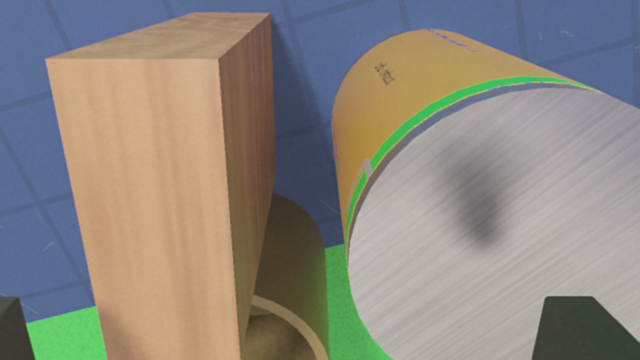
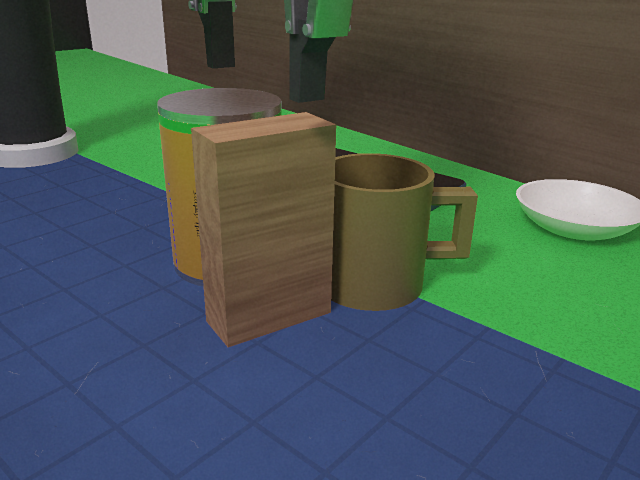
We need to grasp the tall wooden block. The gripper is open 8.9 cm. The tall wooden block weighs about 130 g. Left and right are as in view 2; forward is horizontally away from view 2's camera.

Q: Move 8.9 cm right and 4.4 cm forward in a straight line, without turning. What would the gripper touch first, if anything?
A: Nothing
